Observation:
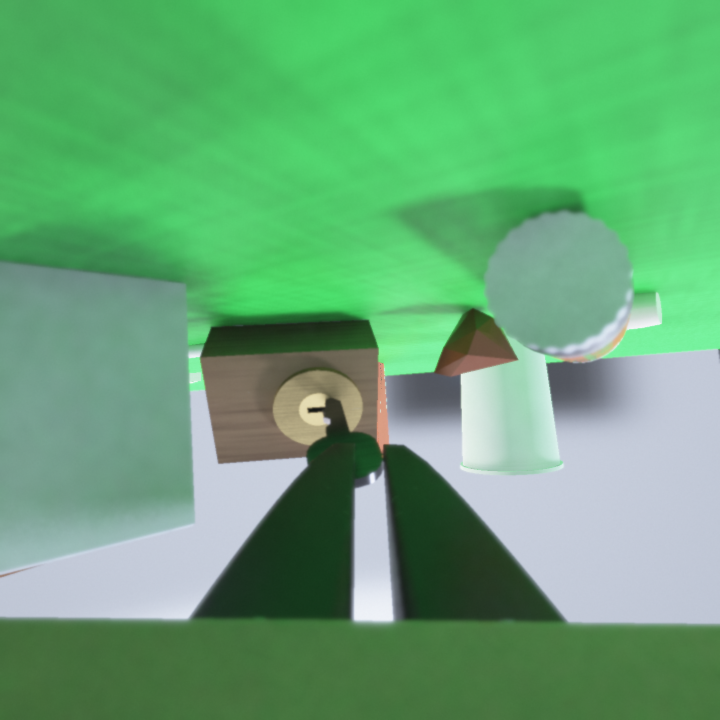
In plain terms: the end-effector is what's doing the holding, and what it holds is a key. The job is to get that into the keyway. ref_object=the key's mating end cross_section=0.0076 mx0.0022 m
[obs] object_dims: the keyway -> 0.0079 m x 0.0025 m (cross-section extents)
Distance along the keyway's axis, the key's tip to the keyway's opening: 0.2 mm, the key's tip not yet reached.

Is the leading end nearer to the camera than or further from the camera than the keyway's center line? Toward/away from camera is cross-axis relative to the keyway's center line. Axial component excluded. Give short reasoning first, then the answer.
Leading end at (329, 400), keyway at (318, 409)
Gap along the axis ≈ 0.2 mm
Pushed straight in, it lands at (329, 400)
Its miss has a component of 8.0 px nearer to the camera
Scale that way ≈ 2.36 px/mm
Offset = 8.0 / 2.36 = 3.4 mm
Answer: nearer
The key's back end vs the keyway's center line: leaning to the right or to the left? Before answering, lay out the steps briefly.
Leading end at (329, 400)
20 mm back along its center line: (337, 433)
If it were straight, that would be at (333, 434)
The difference has a component of 4.7 px to the right
At about 3.16 px/mm, that's 4.7 / 3.16 = 1.5 mm
Its back end leans asin(1.5 / 20) = 4° that way, so its leading end points to the left
Answer: right
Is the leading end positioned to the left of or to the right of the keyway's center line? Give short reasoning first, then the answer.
Leading end at (329, 400), keyway at (318, 409)
Gap along the axis ≈ 0.2 mm
Pushed straight in, it lands at (329, 400)
Its miss has a component of 11.6 px to the right
Scale that way ≈ 2.83 px/mm
Offset = 11.6 / 2.83 = 4.1 mm
Answer: right
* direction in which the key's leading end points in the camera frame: [-0.19, -0.45, 0.87]
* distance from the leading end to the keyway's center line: 5.3 mm
